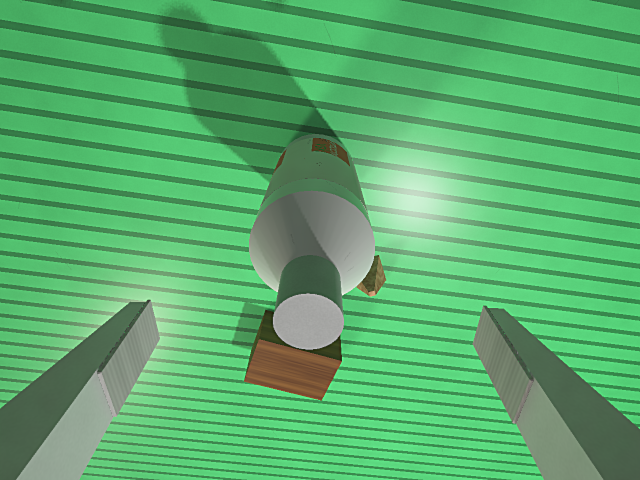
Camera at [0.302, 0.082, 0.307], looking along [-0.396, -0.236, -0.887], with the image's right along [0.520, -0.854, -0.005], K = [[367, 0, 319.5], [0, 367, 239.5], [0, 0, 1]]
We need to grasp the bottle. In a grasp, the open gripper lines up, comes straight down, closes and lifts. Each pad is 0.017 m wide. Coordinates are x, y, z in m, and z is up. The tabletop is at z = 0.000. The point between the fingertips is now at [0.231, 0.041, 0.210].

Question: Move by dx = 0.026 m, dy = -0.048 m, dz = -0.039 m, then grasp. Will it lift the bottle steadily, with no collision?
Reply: No.

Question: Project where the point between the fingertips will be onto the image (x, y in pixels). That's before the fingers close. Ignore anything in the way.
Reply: [441, 269]
